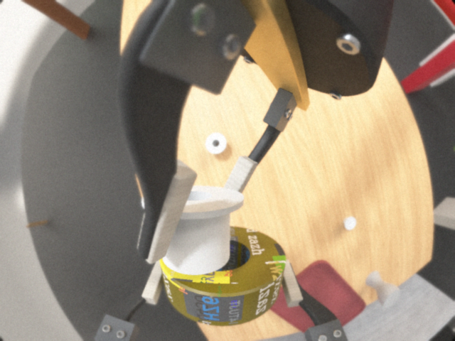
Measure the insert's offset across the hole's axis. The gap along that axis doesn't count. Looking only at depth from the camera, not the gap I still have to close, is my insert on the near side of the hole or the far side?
It's on the near side.
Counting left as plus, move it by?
-11.4 mm
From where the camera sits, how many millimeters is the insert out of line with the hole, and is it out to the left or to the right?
11.4 mm, to the left
